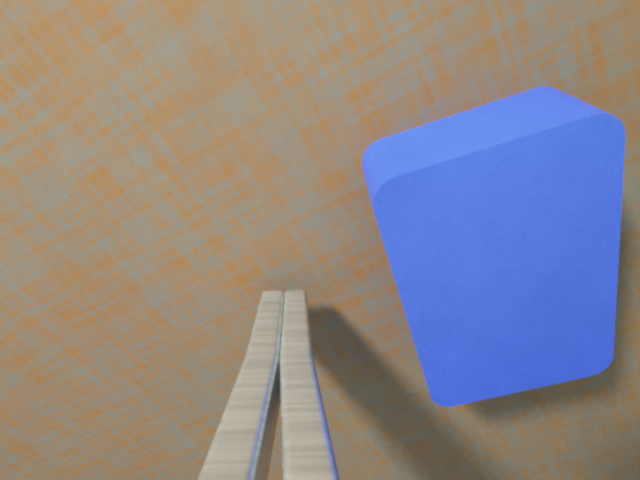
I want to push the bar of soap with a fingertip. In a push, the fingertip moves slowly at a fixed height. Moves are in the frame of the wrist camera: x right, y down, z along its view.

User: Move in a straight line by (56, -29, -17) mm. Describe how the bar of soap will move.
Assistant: It slides, and turns clockwise by about 30° (seen from above).

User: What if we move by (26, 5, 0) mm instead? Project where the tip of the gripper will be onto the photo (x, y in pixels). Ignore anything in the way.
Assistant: (364, 326)
